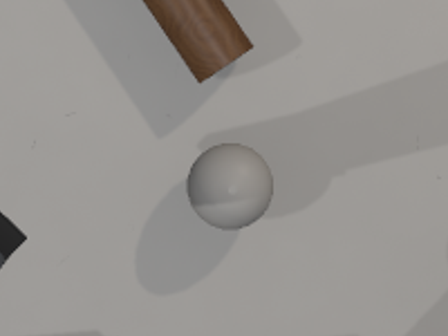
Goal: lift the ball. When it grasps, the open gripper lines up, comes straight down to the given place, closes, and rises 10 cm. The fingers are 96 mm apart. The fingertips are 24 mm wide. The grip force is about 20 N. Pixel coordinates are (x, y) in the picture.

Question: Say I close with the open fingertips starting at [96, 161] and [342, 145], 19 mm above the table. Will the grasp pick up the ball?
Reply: Yes
